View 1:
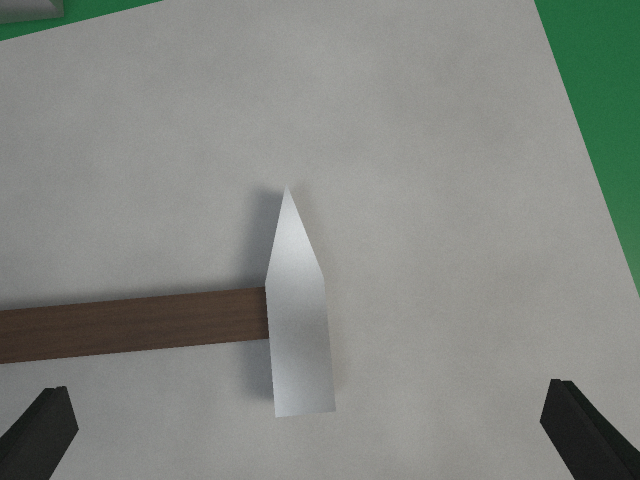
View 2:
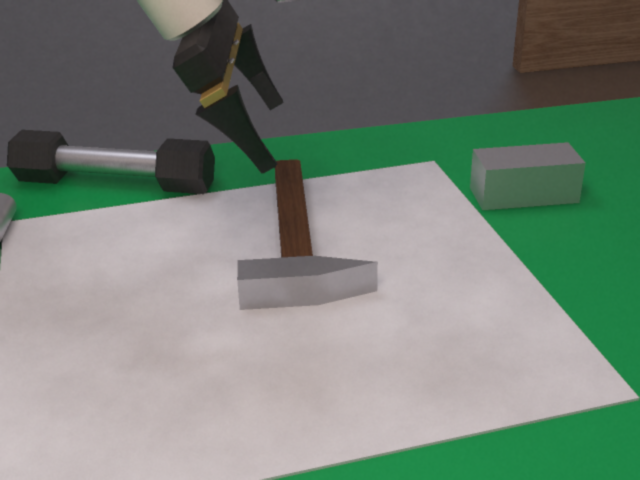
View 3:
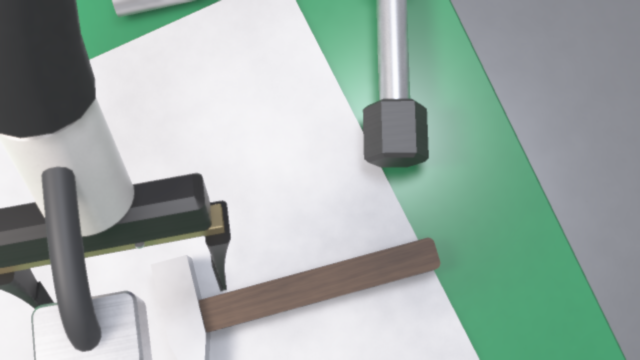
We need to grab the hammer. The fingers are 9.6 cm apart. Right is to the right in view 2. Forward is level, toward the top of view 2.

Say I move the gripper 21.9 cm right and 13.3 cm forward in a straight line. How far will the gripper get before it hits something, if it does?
All the way
